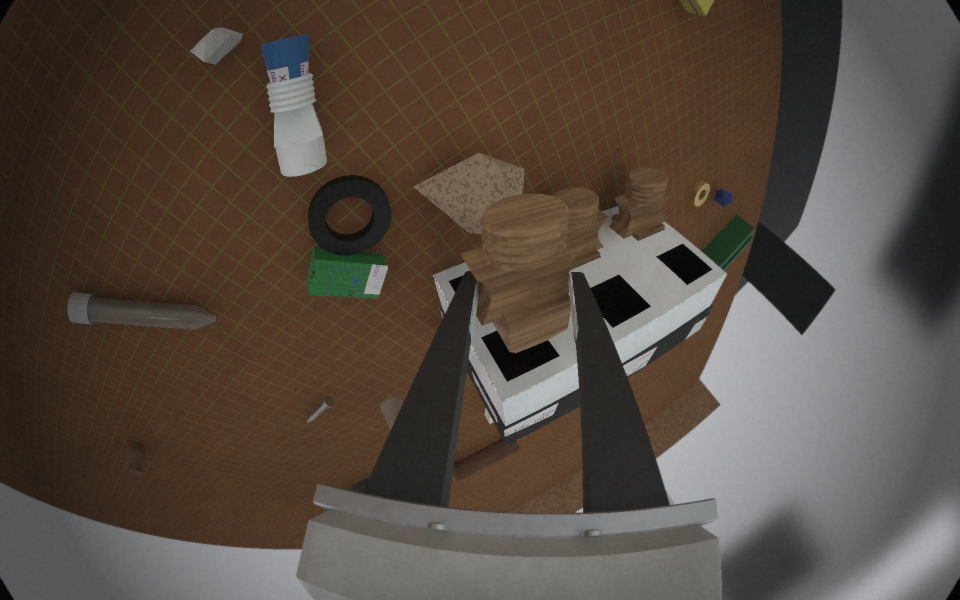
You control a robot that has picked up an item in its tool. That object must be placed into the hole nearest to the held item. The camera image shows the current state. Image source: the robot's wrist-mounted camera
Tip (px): (524, 334)
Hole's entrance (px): (519, 346)
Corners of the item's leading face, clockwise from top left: (502, 328), (531, 317), (546, 340), (516, 352)
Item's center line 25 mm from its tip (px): (525, 296)
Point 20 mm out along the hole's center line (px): (519, 321)
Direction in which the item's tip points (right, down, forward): [0.08, 0.69, 0.72]
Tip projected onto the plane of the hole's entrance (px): (524, 348)
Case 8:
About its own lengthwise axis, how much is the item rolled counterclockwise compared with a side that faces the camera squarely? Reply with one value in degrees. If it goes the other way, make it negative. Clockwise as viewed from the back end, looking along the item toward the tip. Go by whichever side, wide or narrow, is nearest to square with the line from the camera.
28
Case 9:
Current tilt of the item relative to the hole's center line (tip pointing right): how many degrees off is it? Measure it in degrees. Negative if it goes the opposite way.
-1
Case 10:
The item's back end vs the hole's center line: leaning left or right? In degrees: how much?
1° right
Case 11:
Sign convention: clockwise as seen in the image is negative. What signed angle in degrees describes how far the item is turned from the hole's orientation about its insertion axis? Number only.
-2
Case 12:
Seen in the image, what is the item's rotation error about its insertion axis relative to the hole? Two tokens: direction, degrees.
clockwise 2
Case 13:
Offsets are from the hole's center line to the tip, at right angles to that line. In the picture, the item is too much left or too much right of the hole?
Too much right
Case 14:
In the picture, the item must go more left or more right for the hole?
More left
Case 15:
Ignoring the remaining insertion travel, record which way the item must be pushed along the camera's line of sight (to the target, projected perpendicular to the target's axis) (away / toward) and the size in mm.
Away, 1 mm
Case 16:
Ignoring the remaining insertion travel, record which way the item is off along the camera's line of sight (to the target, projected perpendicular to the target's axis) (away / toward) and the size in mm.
Toward, 1 mm
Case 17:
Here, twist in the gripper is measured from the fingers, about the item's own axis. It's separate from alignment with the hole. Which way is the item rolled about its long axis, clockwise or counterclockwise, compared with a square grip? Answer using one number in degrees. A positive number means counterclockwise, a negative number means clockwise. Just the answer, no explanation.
28
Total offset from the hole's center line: 3 mm
